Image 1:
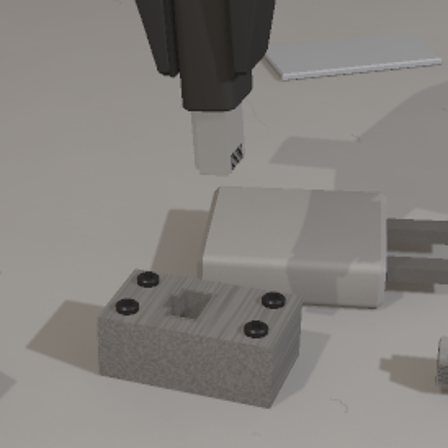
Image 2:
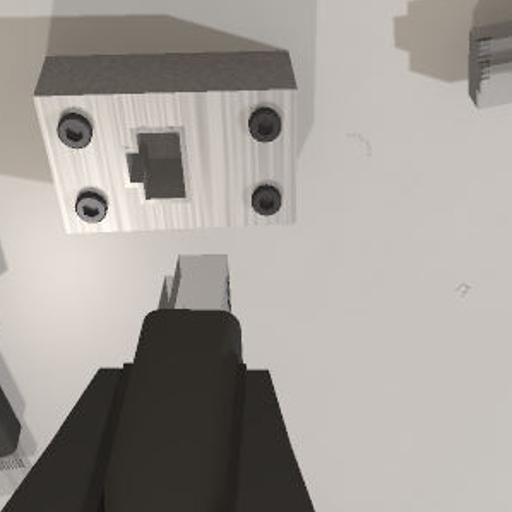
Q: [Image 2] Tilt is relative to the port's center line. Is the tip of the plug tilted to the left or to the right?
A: The tip is tilted to the right.

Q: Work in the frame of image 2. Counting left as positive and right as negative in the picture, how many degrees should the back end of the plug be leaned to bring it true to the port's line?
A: -6°

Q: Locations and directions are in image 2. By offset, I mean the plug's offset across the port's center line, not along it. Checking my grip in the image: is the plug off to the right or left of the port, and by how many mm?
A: Right, 7.0 mm

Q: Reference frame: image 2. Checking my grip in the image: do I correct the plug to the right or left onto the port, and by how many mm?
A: Left, 7.0 mm

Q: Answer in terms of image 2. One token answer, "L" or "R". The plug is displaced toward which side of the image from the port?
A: R

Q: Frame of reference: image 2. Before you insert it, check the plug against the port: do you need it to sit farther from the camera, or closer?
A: Farther
